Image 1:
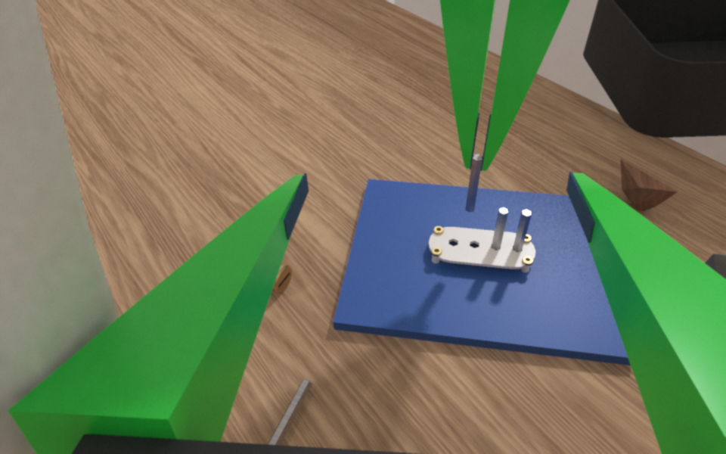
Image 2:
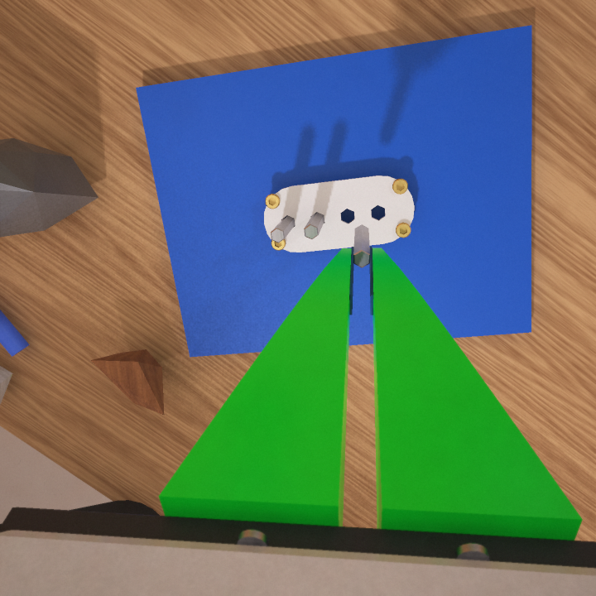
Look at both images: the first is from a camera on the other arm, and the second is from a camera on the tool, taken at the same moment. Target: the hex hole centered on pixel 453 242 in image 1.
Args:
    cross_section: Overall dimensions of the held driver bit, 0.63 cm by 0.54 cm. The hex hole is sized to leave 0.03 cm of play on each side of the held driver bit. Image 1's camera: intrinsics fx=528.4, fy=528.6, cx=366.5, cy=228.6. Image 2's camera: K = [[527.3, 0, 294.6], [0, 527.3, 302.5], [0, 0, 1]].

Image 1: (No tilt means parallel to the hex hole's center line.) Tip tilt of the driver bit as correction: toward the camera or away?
As correction, the tip should be tilted 3.0° away from the camera.
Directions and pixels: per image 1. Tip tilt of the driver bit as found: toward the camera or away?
As found, the tip is tilted 3.0° toward the camera.
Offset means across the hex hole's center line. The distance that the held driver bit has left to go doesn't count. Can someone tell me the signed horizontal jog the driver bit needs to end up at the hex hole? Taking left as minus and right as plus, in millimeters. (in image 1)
-7.3 mm
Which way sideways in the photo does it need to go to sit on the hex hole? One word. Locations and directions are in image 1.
left
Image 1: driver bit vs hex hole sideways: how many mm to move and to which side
7.3 mm, left
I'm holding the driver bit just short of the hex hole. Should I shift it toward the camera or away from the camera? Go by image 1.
I should shift it toward the camera.
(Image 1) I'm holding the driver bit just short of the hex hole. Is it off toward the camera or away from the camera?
It's off away from the camera.
